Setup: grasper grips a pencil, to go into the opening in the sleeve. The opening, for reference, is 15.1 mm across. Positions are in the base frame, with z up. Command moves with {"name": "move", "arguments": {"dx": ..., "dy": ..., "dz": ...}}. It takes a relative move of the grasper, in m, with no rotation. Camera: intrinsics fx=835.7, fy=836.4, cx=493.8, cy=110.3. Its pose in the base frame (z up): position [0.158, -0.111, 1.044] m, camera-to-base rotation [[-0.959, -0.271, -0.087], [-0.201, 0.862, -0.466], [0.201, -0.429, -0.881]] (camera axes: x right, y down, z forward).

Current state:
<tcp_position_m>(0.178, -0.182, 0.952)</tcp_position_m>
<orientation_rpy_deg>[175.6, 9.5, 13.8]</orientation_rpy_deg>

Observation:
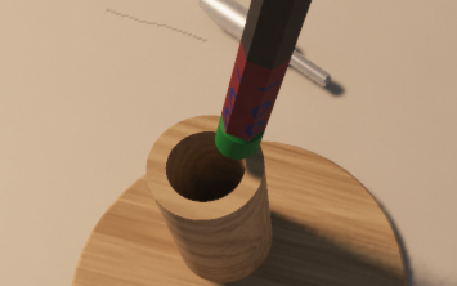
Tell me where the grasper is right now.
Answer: (0.178, -0.182, 0.952)
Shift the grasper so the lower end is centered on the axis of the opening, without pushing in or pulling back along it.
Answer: {"name": "move", "arguments": {"dx": 0.005, "dy": 0.005, "dz": 0.000}}
